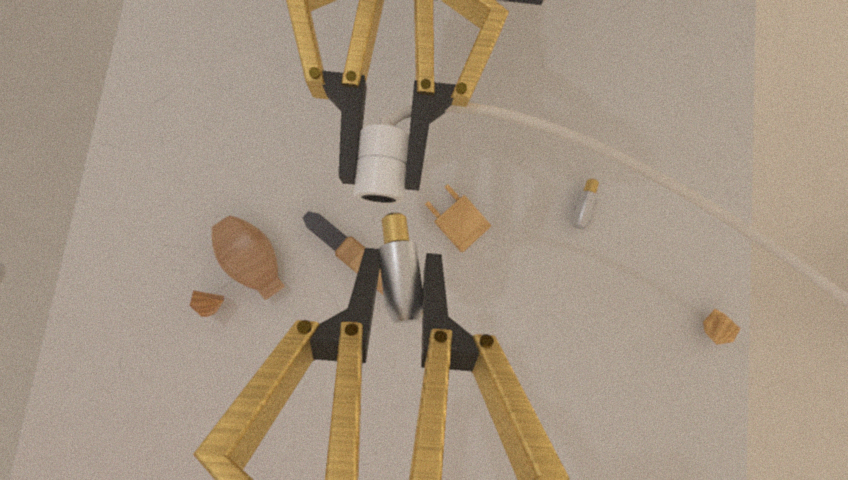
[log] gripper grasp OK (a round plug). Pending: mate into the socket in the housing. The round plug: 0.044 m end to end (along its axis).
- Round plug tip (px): [393, 215]
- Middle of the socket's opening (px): [378, 198]
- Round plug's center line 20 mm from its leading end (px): [399, 261]
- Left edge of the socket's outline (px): [365, 197]
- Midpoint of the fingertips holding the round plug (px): [402, 260]
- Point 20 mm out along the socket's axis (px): [374, 245]
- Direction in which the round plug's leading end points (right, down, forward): [-0.13, -0.95, 0.28]
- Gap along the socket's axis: 0.66 cm
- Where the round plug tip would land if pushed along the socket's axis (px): [395, 200]
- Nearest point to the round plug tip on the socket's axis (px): [377, 214]
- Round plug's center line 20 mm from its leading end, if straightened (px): [389, 262]

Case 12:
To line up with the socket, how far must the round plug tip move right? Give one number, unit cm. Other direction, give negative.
-0.69

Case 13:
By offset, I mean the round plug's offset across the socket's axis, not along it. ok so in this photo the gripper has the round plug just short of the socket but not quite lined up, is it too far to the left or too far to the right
too far to the right

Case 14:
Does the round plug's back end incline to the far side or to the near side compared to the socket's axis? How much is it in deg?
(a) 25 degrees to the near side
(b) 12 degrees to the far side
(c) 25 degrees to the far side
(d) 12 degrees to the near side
d

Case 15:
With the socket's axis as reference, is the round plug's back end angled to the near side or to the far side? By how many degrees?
12 degrees to the near side

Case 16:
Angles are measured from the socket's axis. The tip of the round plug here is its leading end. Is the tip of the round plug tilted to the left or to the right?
The tip is tilted to the left.

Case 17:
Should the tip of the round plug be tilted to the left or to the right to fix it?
The tip should be tilted to the right.
